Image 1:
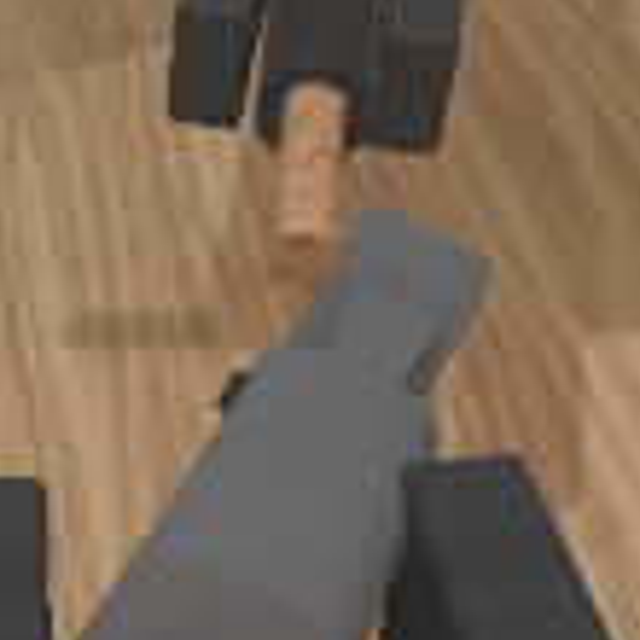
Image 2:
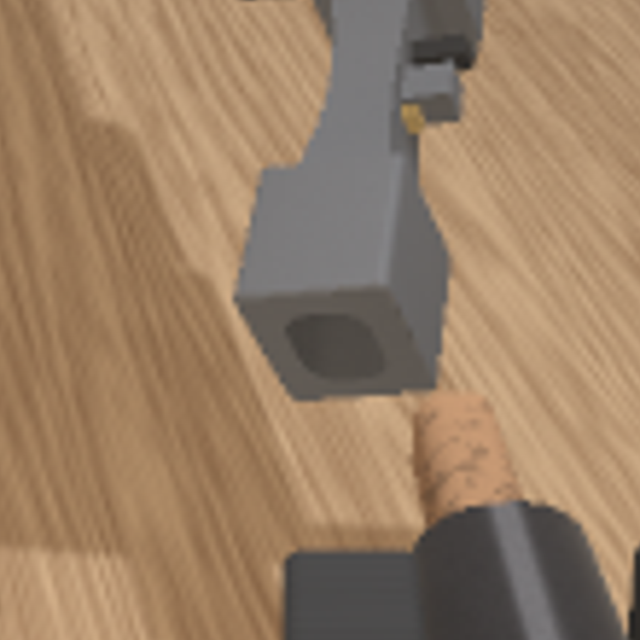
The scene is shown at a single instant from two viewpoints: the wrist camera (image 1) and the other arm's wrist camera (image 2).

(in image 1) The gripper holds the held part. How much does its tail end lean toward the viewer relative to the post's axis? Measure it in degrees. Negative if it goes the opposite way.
29

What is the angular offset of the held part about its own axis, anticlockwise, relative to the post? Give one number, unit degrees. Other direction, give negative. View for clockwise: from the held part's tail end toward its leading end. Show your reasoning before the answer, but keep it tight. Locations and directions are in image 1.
Across its leading end, its midline runs from [331, 265] to [454, 327]
Matched to the post, that would run from [324, 283] to [461, 309]
So it's rolled about 18° clockwise
=> -18

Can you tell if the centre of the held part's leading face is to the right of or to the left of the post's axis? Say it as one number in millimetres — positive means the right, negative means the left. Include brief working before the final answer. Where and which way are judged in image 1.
Leading end at [392, 296], post at [301, 262]
Gap along the axis ≈ 7.5 mm
Pushed straight on, it lands at [395, 237]
Its miss has a component of 92.0 px to the right
Scale that way ≈ 10.61 px/mm
Offset = 92.0 / 10.61 = 8.7 mm
=> 8.7

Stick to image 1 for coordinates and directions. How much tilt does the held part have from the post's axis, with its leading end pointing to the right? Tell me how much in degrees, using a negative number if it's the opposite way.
9

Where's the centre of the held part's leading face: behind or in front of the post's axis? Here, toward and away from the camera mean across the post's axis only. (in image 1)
in front

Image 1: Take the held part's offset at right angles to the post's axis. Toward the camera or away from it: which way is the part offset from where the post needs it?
Toward

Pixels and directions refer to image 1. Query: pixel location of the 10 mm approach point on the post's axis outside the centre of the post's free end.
[293, 342]

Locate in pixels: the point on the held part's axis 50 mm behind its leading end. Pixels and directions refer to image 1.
[271, 542]

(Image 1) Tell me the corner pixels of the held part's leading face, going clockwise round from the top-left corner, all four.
[370, 197], [494, 260], [414, 392], [293, 330]

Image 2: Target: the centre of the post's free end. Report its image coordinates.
[452, 439]

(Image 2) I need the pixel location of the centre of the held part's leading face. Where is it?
[336, 347]

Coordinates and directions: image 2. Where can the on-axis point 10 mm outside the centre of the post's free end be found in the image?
[435, 380]

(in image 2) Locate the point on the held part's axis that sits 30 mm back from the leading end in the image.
[378, 80]

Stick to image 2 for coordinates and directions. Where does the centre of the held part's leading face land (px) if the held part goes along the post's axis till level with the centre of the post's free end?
[344, 391]

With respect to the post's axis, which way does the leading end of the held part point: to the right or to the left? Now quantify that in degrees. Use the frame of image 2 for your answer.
left, 17 deg

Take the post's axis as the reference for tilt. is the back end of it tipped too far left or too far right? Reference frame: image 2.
right
